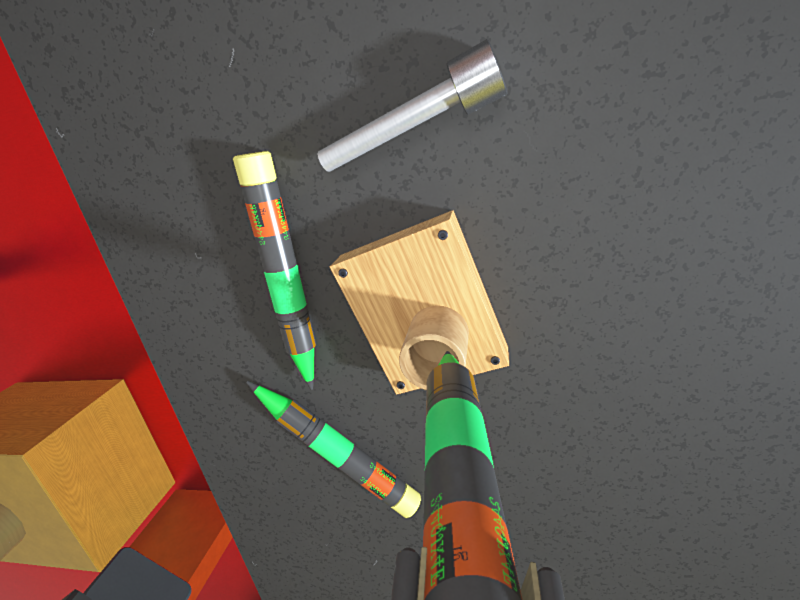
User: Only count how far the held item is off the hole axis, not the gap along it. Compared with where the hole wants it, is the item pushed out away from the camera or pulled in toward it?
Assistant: Pulled in
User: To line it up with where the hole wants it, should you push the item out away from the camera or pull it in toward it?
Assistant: Push out
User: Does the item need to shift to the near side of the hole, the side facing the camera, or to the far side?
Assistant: far
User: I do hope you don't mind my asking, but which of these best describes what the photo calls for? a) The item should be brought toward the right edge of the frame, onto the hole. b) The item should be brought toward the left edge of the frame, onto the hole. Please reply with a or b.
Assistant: b
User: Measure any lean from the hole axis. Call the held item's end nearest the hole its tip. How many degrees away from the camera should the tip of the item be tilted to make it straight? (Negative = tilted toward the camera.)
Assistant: -10°
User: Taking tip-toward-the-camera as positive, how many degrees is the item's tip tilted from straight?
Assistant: -10 degrees
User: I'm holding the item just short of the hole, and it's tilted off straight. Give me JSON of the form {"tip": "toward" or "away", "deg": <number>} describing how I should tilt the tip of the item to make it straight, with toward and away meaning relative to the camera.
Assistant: {"tip": "toward", "deg": 10}
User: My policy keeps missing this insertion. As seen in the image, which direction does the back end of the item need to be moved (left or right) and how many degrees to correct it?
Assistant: Left, 6 degrees
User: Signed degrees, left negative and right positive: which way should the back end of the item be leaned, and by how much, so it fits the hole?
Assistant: -6°
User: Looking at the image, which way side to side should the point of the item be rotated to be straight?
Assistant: Right
